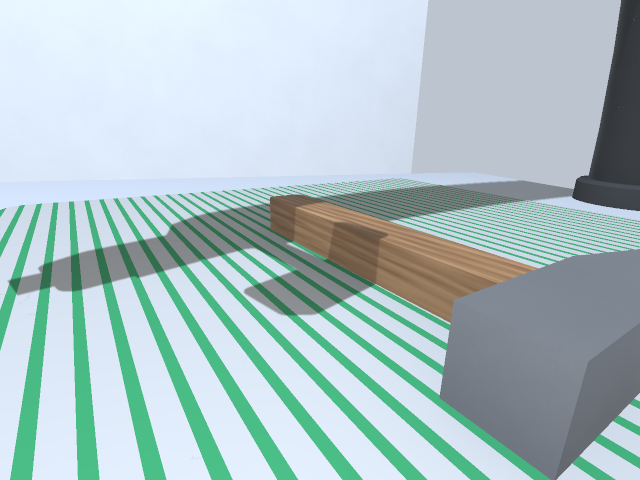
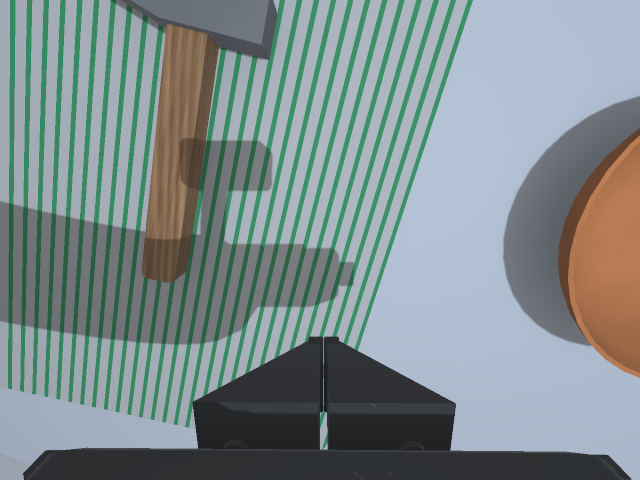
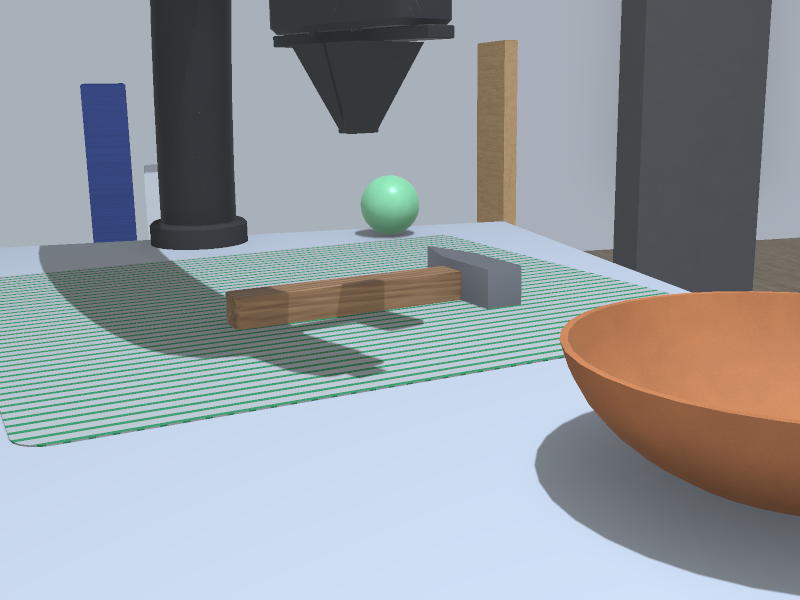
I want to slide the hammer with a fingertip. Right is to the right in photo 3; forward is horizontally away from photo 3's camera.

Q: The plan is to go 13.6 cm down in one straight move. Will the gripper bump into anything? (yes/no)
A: yes
